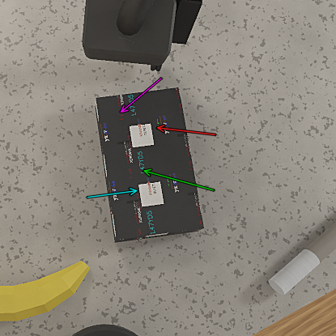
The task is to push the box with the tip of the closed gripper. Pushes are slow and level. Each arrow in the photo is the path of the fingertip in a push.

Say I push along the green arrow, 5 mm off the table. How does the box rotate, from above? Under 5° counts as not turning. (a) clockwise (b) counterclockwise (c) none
a
